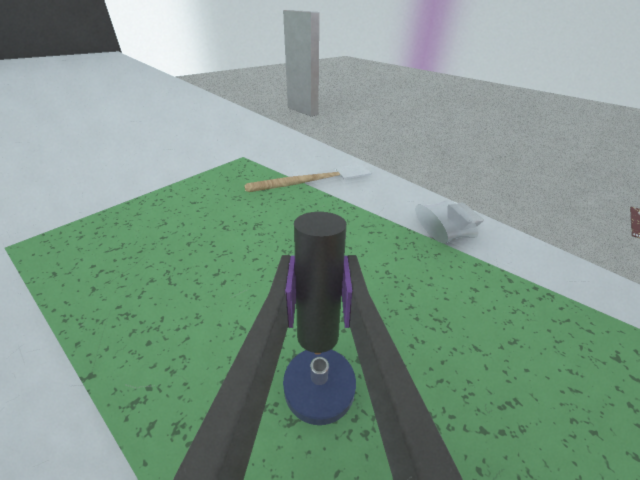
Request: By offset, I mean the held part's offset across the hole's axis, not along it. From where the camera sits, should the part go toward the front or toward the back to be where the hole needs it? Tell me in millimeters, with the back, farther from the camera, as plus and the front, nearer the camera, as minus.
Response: +1.0 mm
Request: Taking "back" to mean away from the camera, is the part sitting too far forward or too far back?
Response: too far forward
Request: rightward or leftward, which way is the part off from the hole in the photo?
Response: leftward
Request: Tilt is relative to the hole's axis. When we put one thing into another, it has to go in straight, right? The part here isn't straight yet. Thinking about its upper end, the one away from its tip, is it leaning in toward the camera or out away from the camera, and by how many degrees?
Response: Out away from the camera, 8 degrees.
